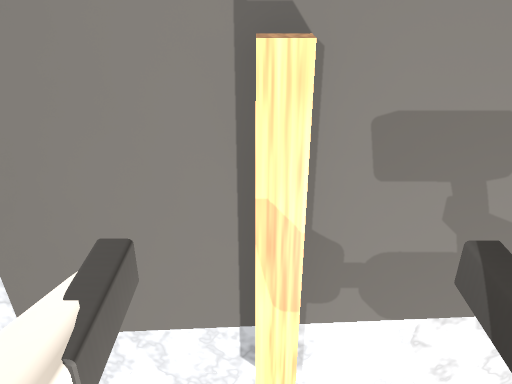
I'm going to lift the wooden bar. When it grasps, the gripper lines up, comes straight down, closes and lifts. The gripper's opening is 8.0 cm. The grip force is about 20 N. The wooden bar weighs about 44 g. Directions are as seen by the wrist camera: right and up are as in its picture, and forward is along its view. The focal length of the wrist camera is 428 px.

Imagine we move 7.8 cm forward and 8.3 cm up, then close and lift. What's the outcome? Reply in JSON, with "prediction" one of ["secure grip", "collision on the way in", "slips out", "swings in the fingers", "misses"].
{"prediction": "secure grip"}
